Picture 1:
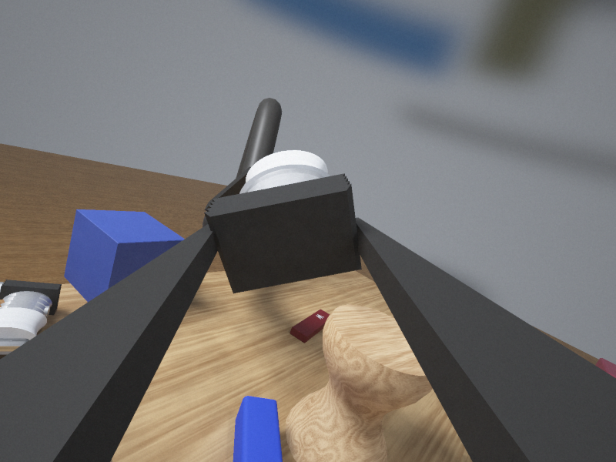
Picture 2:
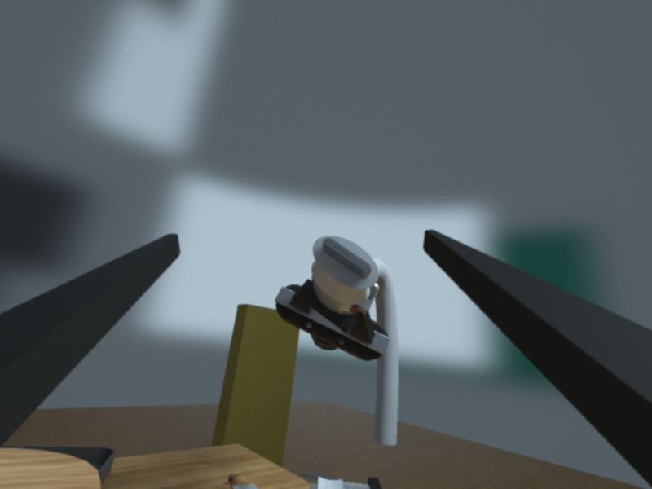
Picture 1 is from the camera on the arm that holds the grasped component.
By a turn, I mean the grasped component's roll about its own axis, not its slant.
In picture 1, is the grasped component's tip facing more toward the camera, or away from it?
Away
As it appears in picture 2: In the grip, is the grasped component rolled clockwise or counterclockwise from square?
Clockwise
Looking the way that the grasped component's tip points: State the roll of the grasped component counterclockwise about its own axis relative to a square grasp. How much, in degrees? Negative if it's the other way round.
10.9
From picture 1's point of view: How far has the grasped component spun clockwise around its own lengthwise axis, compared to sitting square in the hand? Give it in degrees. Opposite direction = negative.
-10.9
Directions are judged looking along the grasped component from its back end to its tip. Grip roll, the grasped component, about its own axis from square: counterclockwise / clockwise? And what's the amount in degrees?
Counterclockwise, 10.9°
